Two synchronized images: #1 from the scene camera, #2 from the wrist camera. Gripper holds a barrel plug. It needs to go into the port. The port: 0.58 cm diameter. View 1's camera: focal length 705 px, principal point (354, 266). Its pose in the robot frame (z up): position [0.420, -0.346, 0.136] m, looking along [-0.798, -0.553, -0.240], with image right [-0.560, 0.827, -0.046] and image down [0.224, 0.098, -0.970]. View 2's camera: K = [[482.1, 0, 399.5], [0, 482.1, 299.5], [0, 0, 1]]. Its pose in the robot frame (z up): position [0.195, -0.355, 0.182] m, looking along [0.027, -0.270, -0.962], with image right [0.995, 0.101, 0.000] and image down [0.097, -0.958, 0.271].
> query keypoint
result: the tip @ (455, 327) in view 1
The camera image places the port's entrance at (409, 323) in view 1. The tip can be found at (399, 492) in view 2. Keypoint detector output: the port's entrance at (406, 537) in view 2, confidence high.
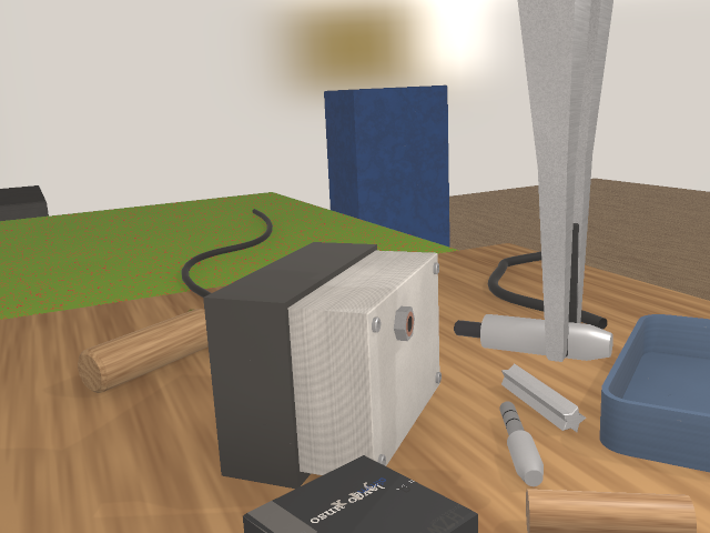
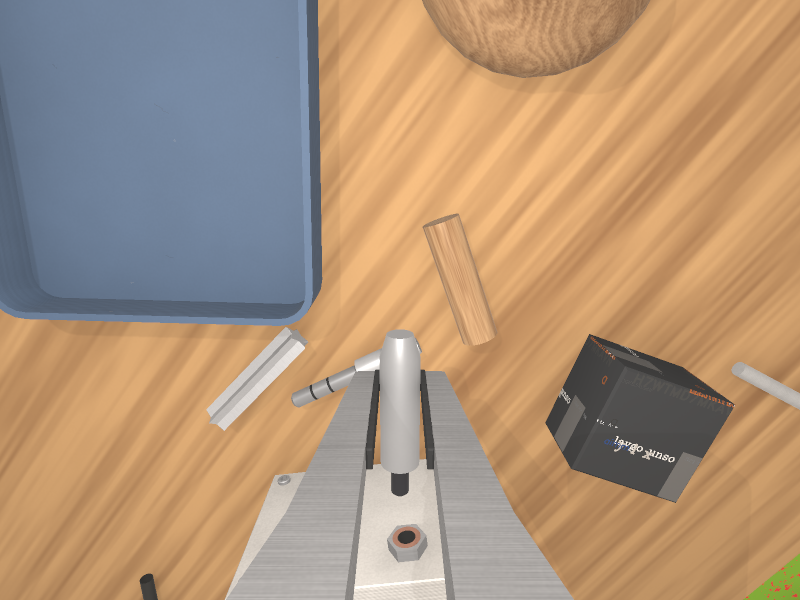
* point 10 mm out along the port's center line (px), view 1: (436, 326)
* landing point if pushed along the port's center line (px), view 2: (406, 537)
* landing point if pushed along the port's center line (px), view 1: (409, 323)
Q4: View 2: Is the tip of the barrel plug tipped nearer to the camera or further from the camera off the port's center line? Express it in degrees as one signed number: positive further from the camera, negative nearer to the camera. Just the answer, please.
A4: 1
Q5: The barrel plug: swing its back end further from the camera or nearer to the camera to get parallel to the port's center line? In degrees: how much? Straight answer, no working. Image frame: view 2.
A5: 1° further
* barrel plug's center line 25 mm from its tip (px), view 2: (399, 421)
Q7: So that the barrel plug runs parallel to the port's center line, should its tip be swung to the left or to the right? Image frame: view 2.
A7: right
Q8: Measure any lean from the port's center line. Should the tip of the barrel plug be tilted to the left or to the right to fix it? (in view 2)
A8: The tip should be tilted to the right.
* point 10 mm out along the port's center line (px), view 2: (402, 511)
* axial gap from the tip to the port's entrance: 16.9 mm
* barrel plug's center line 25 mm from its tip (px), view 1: (525, 335)
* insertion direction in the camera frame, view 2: [0.12, 0.96, 0.27]
